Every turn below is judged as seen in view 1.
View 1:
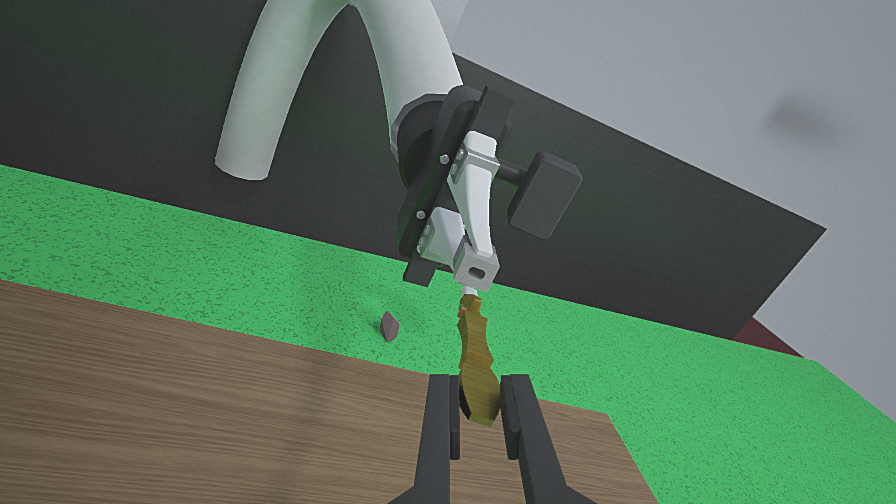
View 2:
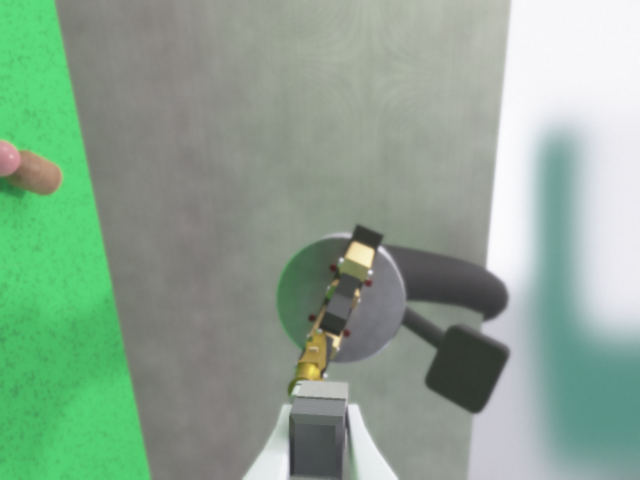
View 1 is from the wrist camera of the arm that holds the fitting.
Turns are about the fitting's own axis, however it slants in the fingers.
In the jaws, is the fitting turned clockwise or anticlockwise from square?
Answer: Clockwise
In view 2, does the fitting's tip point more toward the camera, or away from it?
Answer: Toward
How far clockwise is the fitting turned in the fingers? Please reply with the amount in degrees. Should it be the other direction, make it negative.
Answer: 22
